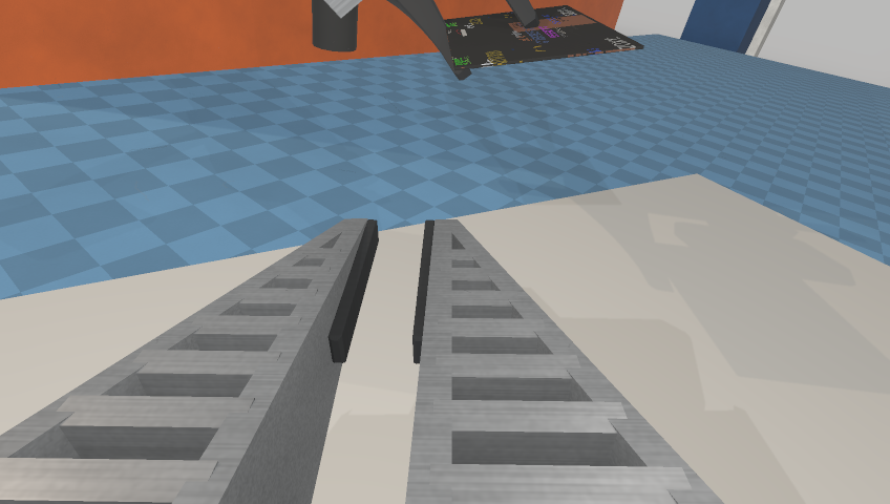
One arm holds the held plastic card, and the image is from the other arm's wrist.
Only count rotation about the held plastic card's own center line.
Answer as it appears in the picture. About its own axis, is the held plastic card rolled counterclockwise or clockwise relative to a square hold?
Clockwise
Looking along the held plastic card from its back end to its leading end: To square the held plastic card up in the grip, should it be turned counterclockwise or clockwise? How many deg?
29° clockwise
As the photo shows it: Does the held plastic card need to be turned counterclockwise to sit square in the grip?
Yes
